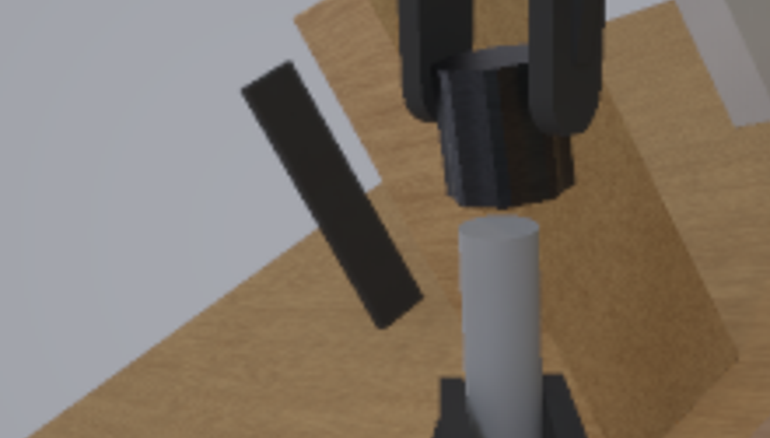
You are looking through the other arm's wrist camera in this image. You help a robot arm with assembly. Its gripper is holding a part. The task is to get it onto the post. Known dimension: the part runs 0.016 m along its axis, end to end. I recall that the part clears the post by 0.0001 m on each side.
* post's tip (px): [498, 227]
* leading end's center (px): [510, 190]
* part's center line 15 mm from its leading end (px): [497, 69]
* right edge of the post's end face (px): [538, 225]
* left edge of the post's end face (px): [458, 228]
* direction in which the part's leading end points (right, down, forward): [0.16, 0.94, 0.30]
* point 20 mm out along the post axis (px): [492, 48]

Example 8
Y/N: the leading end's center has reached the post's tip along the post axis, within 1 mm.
yes
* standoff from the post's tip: 1 mm
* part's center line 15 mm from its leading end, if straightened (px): [507, 67]
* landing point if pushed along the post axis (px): [510, 196]

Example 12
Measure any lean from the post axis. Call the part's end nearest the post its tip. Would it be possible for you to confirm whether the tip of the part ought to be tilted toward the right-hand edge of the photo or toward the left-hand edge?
It ought to be tilted toward the left-hand edge.

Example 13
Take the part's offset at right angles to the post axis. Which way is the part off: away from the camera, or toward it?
away

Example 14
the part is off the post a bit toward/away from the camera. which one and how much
away, 12 mm
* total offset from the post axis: 12 mm
